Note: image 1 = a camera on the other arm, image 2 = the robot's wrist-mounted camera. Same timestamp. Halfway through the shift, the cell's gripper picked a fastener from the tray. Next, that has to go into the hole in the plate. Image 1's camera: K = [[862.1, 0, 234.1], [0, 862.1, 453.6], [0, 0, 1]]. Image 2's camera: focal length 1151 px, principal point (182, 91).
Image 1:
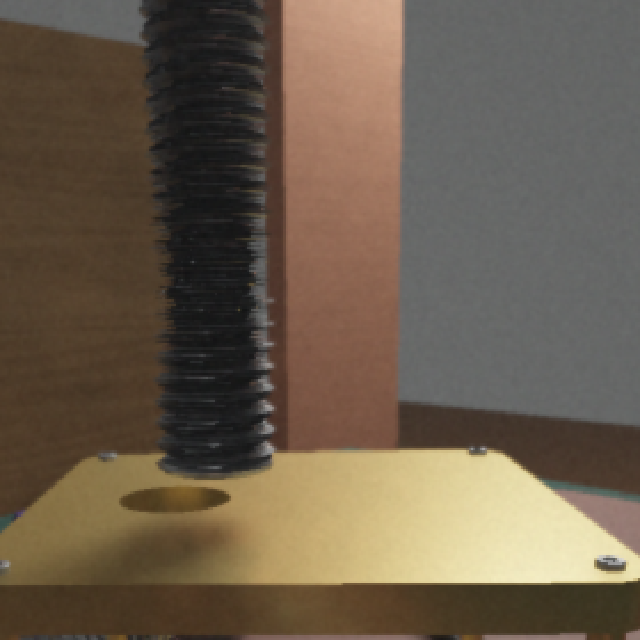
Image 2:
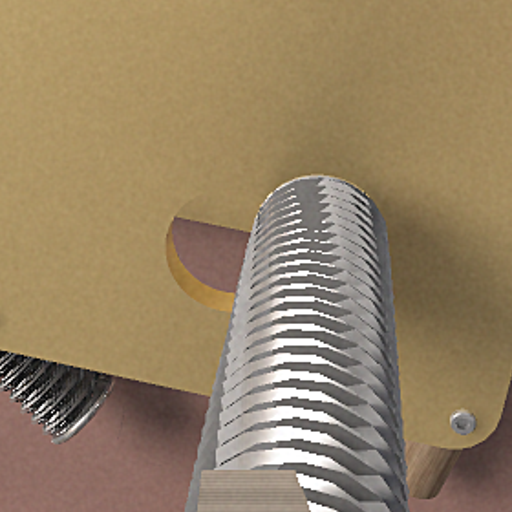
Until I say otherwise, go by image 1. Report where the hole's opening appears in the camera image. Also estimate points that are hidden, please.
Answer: (174, 498)
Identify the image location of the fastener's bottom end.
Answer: (215, 467)
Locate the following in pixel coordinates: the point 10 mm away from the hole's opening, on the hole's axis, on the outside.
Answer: (172, 445)
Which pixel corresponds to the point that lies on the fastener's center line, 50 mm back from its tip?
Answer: (208, 152)
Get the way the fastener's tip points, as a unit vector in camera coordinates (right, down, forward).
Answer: [0.02, 0.98, 0.19]
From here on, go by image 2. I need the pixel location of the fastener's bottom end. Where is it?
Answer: (319, 236)
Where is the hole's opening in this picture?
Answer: (230, 251)
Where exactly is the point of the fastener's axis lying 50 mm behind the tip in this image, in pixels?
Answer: (305, 410)
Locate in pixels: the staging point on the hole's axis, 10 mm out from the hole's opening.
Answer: (222, 276)
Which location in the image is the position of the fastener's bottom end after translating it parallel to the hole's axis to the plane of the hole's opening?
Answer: (320, 216)
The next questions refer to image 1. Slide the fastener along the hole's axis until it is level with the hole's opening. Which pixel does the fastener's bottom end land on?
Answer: (217, 516)
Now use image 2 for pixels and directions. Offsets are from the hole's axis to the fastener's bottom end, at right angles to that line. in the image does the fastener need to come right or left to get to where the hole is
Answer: left
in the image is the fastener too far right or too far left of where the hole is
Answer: too far right
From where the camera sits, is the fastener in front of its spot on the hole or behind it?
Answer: in front
